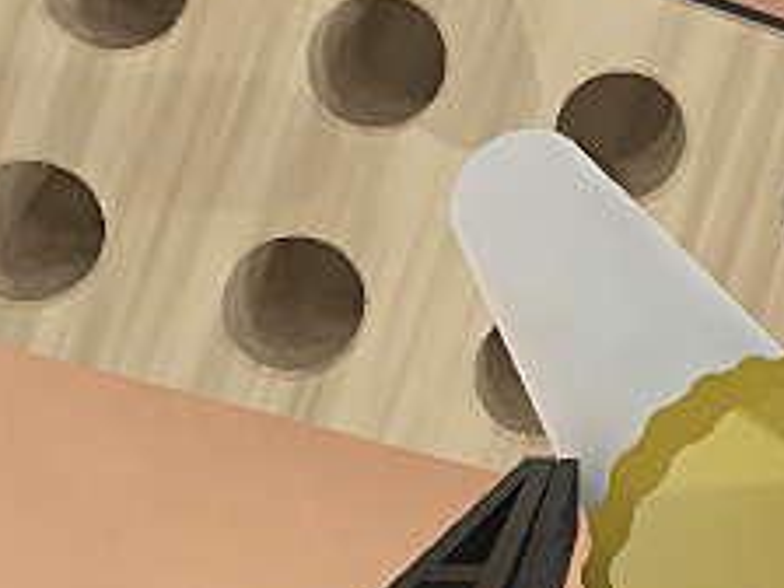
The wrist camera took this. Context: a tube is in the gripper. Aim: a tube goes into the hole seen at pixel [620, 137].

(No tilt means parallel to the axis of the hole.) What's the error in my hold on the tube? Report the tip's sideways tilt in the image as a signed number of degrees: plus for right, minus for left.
-17.8°
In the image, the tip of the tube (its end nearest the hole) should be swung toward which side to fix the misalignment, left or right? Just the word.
right
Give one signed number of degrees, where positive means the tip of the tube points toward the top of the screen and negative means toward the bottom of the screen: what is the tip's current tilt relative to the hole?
5.0
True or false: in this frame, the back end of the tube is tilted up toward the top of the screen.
False
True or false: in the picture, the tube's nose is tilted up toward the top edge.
True
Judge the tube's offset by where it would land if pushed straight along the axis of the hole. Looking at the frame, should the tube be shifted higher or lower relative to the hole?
Higher
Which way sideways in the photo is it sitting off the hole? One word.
left
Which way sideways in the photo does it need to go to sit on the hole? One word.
right
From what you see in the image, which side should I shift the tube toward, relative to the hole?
The right
